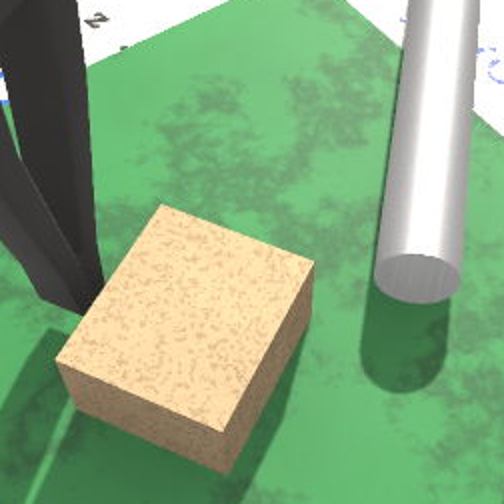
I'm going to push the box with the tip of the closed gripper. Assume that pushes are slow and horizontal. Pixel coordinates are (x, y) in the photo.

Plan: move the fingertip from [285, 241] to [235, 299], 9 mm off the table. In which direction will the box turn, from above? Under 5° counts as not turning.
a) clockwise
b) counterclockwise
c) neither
c
